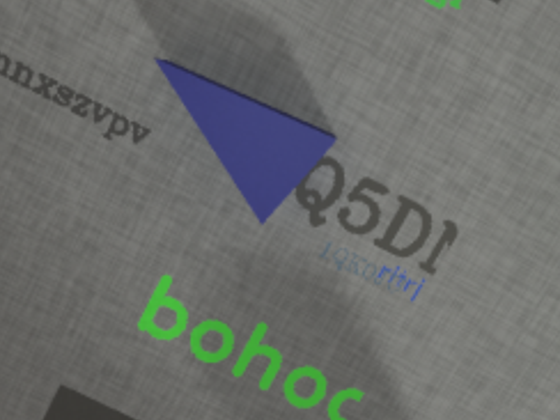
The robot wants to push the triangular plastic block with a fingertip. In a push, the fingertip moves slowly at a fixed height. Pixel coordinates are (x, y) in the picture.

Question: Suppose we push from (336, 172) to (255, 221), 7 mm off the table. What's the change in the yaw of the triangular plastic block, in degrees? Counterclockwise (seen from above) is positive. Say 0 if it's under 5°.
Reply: -14
